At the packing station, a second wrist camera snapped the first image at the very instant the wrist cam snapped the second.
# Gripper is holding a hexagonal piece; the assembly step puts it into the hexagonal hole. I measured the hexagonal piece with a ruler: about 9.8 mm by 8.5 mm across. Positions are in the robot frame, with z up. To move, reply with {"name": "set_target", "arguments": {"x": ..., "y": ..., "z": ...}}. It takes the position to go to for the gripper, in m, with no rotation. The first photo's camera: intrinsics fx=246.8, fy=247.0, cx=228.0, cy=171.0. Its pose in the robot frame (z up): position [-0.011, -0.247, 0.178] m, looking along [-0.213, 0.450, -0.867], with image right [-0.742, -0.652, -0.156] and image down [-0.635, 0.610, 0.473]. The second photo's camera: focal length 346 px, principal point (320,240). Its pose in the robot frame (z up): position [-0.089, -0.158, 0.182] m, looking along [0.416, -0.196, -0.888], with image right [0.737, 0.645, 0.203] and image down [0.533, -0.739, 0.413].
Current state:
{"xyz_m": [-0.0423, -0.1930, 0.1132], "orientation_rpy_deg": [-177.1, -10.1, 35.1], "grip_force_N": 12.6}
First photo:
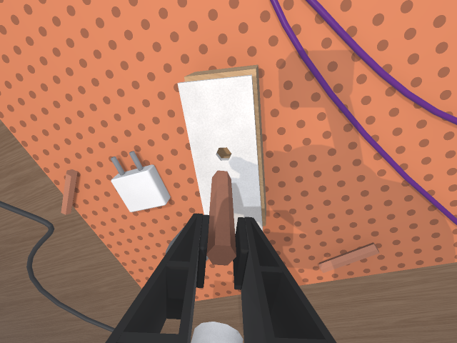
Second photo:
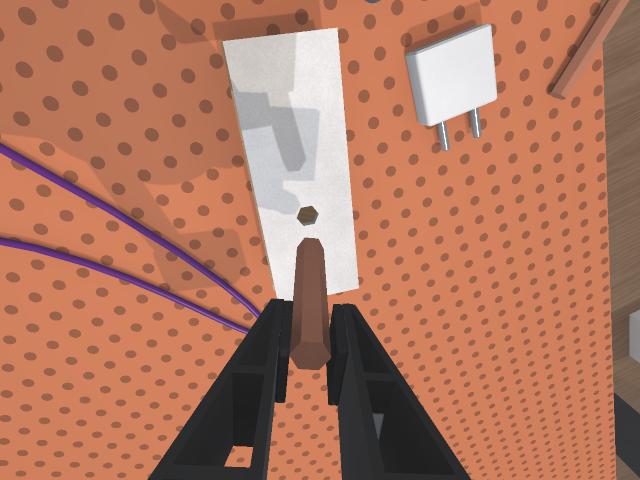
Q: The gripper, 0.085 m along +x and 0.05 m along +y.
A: {"name": "set_target", "arguments": {"x": 0.0427, "y": -0.1430, "z": 0.1132}}
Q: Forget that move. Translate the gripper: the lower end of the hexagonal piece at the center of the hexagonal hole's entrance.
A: {"name": "set_target", "arguments": {"x": -0.0395, "y": -0.1896, "z": 0.0826}}
